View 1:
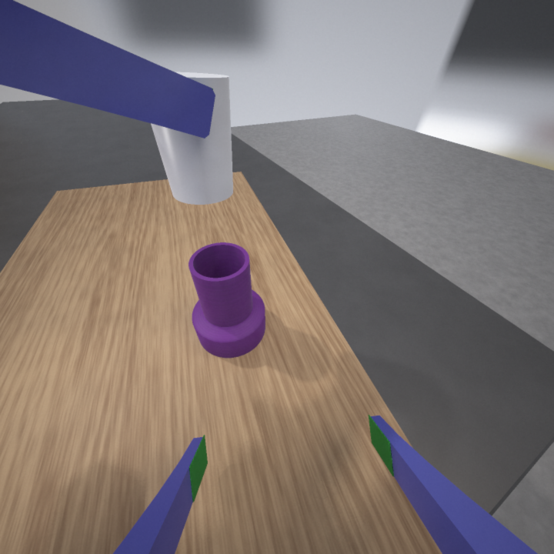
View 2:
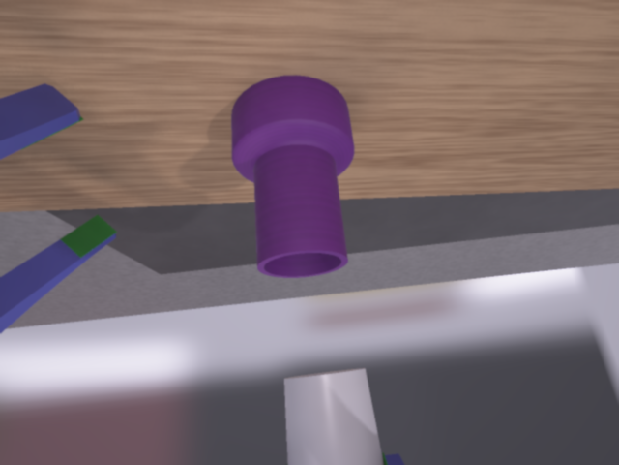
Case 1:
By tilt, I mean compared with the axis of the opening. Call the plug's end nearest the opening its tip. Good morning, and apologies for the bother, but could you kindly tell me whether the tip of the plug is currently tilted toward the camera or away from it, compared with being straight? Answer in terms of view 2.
Toward

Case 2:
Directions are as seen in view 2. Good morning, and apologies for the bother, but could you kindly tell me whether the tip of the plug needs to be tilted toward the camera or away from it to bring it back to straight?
Away

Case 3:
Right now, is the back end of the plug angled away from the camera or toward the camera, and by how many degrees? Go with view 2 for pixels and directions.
Away from the camera, 2 degrees

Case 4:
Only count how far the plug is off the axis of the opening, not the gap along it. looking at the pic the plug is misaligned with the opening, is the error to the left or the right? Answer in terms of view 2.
to the right

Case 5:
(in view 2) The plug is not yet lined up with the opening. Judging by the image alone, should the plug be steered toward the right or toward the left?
Toward the left
